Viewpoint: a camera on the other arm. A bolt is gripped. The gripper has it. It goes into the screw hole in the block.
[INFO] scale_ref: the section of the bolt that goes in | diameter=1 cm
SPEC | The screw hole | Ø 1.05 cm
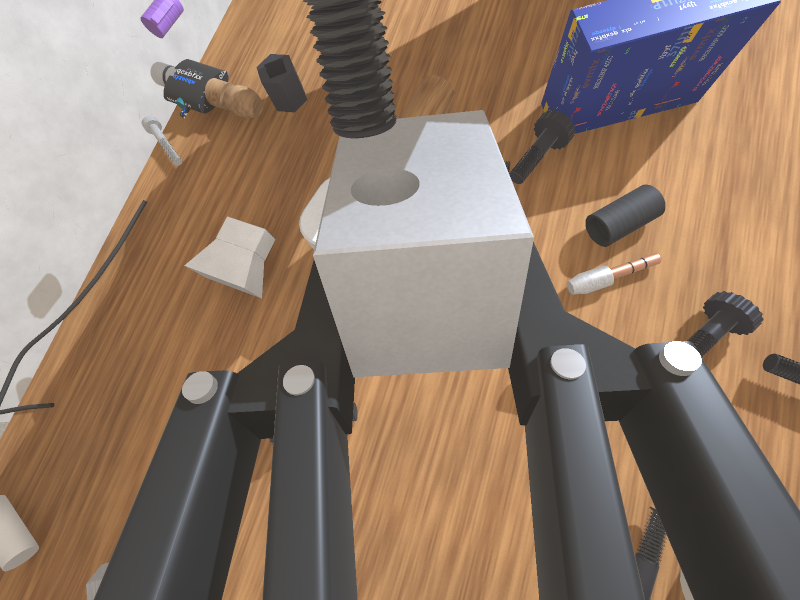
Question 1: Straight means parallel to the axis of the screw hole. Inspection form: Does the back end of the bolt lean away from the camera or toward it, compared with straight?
The back end leans 3° away from the camera.
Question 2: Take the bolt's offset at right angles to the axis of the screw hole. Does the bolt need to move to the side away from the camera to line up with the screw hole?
No
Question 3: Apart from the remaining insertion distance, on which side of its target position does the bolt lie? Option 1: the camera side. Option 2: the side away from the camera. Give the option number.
2
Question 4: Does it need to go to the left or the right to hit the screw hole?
right
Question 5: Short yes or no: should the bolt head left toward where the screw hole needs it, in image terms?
No
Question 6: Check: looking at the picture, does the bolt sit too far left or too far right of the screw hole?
Too far left
